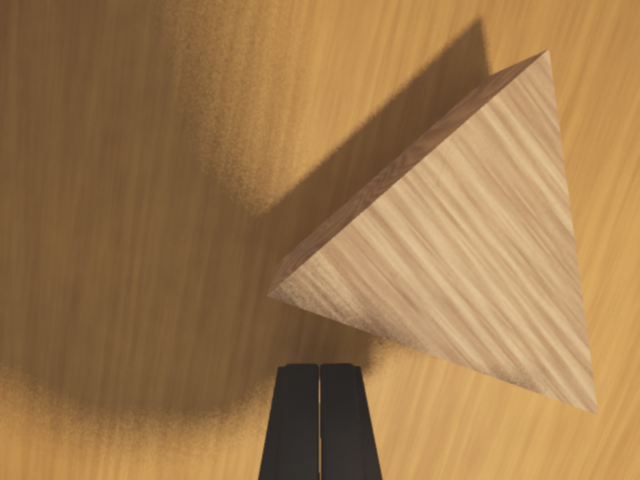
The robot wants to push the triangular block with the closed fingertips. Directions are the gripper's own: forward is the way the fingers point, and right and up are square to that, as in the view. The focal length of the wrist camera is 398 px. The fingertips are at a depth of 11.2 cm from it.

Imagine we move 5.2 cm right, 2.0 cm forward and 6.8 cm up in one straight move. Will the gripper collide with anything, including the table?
Yes.

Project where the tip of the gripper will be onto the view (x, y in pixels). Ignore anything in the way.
(527, 124)

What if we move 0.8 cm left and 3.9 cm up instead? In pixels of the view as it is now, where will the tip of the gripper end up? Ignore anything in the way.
(286, 273)

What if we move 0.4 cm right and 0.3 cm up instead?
(335, 378)

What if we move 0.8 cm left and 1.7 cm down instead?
(292, 425)
